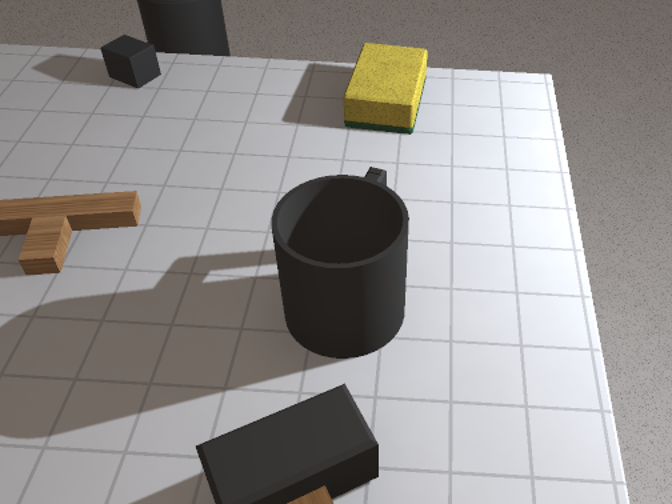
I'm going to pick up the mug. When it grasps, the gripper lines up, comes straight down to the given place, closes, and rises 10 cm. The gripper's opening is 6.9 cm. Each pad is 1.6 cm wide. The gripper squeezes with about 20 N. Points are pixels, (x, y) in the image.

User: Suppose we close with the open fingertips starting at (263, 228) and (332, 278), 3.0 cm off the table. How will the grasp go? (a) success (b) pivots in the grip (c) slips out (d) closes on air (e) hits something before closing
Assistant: a
